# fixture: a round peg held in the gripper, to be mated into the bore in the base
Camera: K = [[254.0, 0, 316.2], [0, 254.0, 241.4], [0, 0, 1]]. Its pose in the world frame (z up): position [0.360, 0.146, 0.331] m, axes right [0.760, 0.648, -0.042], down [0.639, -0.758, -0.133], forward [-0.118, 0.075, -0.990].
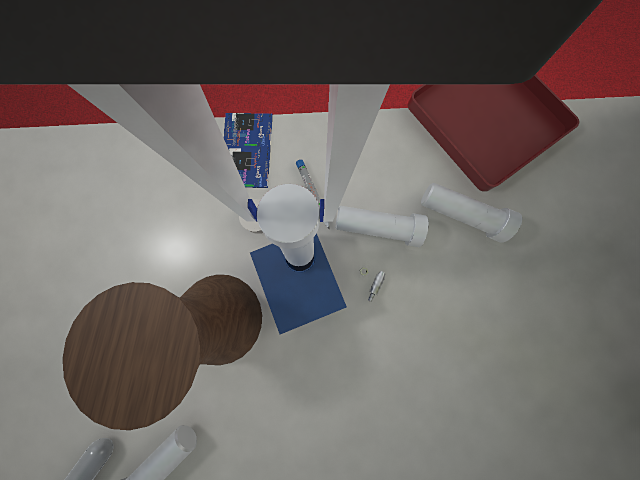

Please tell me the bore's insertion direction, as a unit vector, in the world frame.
[0.00, 0.00, -1.00]
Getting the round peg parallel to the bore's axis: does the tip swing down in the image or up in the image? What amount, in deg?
up, 8°
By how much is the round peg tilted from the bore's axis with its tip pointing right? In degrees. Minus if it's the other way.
-2
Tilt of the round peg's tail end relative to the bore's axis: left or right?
right
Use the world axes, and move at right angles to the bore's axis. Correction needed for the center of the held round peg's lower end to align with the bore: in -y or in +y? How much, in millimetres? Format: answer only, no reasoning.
-y, 3.7 mm
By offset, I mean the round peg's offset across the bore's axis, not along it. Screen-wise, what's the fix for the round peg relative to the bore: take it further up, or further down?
Take it further down on the screen.
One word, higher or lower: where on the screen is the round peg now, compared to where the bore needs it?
higher
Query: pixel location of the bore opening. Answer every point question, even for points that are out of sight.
(299, 256)
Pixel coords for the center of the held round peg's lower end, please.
(299, 251)
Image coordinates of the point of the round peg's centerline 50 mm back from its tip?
(295, 237)
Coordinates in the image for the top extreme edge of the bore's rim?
(299, 242)
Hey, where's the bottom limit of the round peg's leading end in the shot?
(299, 264)
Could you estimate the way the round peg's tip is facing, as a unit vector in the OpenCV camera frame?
[0.00, 0.27, 0.96]
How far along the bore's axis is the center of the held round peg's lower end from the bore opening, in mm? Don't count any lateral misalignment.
Hard to tell when looking along the axis: probably 0 to 29 mm. A side view would help.
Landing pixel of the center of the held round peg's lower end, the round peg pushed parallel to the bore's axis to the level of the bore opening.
(300, 253)
